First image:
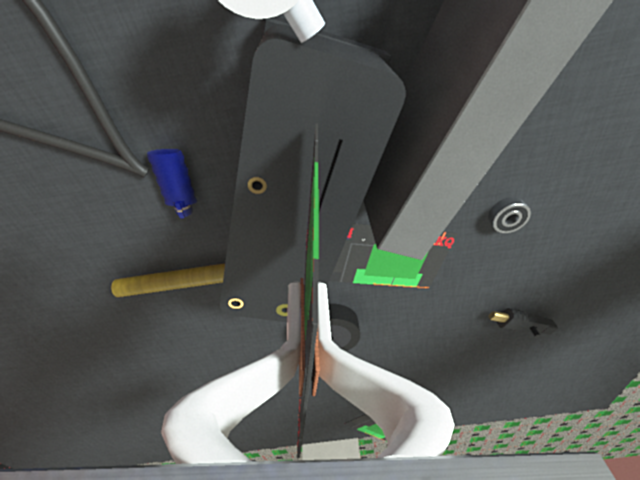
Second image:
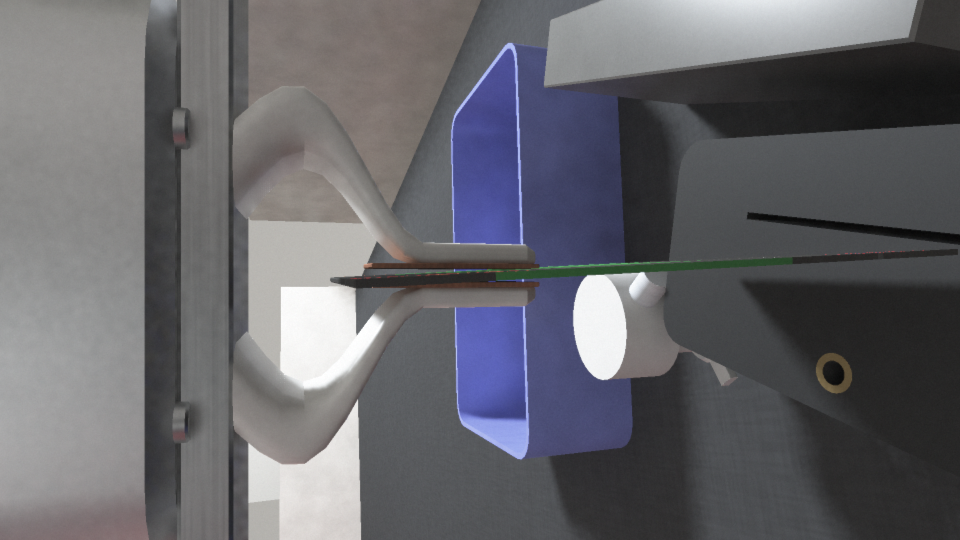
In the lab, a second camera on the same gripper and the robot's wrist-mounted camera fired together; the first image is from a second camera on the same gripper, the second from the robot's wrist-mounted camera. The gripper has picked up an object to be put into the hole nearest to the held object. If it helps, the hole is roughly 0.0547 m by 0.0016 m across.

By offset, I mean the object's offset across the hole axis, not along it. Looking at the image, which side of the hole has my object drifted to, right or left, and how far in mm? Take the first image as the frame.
Left, 4.0 mm
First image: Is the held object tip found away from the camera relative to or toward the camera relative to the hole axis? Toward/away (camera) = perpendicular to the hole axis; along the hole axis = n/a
Toward
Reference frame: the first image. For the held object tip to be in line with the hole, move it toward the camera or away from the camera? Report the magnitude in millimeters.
7.9 mm away
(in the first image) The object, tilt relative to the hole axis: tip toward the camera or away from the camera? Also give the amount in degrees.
1° away
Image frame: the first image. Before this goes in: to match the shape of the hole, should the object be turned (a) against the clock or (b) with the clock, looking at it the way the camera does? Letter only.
b
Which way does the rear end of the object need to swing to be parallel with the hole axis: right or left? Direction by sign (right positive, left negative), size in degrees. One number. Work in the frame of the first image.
+3
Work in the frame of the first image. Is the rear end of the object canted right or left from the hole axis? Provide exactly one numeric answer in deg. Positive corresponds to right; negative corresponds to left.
-3
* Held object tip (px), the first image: (311, 190)
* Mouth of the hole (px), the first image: (321, 199)
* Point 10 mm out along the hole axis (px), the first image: (323, 212)
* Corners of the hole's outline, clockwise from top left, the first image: (338, 140), (342, 141), (308, 245), (305, 244)
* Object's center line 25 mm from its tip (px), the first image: (310, 227)
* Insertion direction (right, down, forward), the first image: [-0.05, -0.63, 0.77]
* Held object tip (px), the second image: (803, 257)
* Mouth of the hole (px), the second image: (858, 228)
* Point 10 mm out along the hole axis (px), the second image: (817, 226)
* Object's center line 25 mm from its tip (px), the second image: (694, 263)
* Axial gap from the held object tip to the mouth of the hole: 5.2 mm
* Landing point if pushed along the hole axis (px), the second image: (823, 257)
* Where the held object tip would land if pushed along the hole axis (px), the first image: (310, 183)
